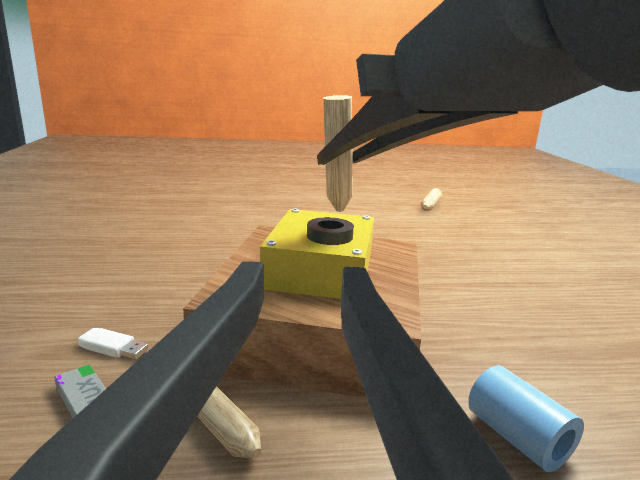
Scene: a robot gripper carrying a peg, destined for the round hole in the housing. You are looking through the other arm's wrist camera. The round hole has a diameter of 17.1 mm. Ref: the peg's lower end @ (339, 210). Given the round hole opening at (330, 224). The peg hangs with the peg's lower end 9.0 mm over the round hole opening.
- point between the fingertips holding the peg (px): (335, 160)
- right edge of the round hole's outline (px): (343, 225)
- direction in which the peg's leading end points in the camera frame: [0.04, 0.91, 0.41]
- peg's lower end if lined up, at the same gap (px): (331, 211)
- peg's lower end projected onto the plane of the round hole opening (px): (339, 223)
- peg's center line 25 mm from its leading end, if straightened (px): (342, 171)
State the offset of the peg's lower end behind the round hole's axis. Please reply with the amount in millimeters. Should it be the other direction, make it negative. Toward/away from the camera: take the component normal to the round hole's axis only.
2.7
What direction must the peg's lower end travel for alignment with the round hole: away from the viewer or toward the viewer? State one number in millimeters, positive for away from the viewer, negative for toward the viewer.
-2.7
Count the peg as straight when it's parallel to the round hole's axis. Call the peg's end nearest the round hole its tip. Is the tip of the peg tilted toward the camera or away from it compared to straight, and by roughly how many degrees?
Away from the camera, 4.0°
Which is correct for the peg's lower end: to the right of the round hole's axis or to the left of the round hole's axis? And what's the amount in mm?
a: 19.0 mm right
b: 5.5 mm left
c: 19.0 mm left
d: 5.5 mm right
d
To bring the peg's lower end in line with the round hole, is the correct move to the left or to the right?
left
